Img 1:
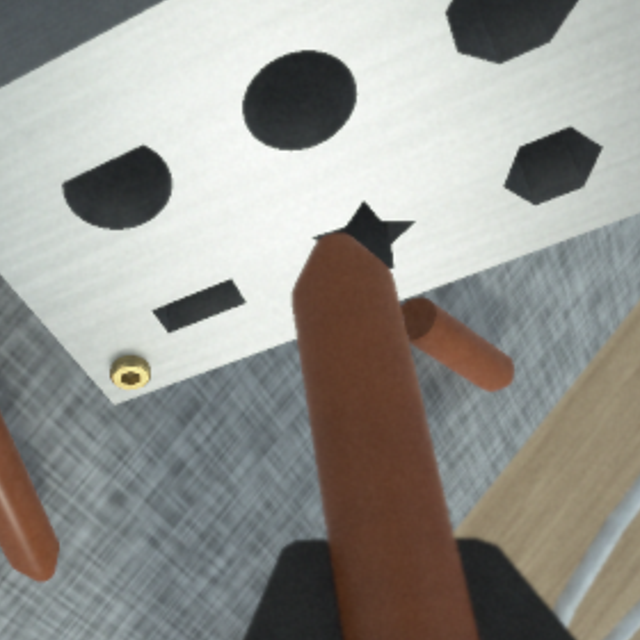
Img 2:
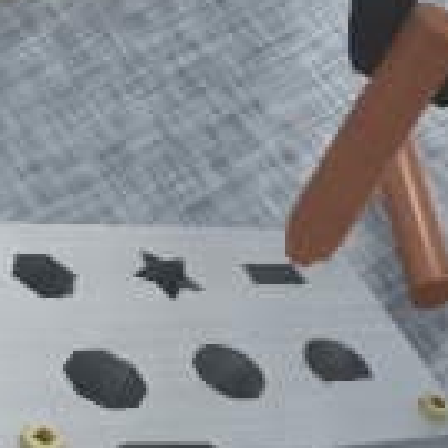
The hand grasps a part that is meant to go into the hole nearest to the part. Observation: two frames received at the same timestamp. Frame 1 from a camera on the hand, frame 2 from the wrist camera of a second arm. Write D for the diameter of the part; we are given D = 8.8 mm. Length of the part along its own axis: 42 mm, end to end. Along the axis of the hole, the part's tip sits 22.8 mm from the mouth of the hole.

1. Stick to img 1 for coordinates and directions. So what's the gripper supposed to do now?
It's lined up and straight, so guide it straight in.

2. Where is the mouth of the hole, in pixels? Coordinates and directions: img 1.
(299, 102)

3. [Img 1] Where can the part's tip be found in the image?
(334, 250)

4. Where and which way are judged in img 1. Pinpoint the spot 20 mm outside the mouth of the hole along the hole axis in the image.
(324, 236)

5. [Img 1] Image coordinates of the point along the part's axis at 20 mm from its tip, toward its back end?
(368, 427)

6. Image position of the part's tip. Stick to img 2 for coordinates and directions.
(298, 257)

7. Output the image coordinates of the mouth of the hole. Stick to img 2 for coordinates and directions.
(229, 371)

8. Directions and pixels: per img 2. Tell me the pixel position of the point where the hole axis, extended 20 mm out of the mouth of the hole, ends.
(291, 269)

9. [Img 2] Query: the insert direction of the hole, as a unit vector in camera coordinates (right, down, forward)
[-0.53, 0.78, 0.33]

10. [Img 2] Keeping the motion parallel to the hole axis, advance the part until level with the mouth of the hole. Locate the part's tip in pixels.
(227, 374)

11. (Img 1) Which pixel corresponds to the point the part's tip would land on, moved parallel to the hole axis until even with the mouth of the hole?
(304, 95)
